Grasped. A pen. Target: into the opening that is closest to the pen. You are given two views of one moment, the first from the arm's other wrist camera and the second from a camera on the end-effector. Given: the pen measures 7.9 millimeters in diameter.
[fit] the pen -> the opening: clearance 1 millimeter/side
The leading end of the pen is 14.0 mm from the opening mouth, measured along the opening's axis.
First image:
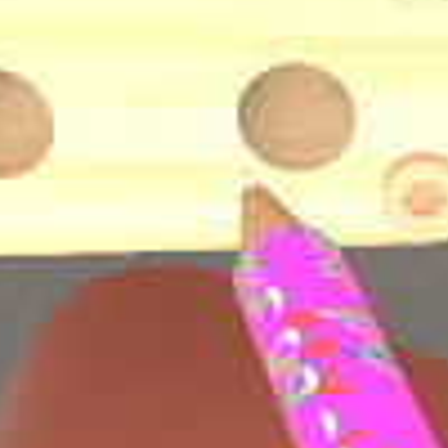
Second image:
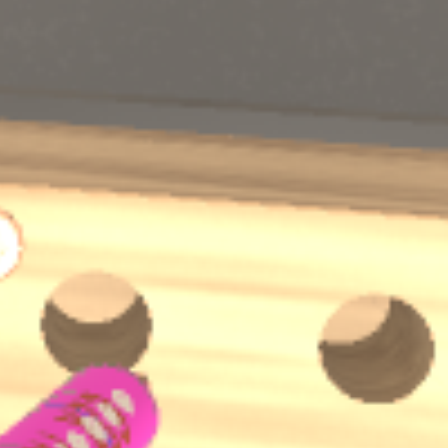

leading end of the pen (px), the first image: (245, 175)
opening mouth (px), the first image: (296, 118)
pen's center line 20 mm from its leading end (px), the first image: (300, 300)
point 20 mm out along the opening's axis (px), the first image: (296, 224)
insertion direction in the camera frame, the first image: [-0.15, -0.51, 0.84]
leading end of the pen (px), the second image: (144, 378)
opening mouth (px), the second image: (96, 325)
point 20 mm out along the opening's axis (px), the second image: (100, 374)
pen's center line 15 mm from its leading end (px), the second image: (110, 411)
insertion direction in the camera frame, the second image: [0.17, -0.05, 0.98]
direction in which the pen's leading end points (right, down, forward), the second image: [0.37, -0.02, 0.93]
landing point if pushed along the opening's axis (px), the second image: (138, 344)
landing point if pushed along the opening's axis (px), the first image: (249, 103)
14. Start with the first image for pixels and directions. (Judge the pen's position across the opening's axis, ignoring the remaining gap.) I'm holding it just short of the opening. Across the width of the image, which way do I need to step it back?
To the right.
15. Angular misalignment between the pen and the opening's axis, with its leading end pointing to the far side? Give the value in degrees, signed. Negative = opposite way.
-1
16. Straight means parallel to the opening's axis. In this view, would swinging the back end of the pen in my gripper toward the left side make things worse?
No
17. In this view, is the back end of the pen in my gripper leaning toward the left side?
No
